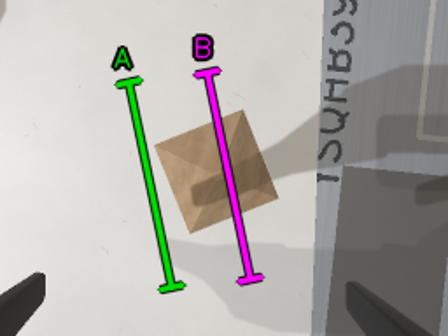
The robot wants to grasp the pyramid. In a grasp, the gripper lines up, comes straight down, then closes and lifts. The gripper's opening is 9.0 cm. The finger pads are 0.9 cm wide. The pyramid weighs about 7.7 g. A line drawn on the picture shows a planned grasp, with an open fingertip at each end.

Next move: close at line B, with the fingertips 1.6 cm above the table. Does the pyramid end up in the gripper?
No
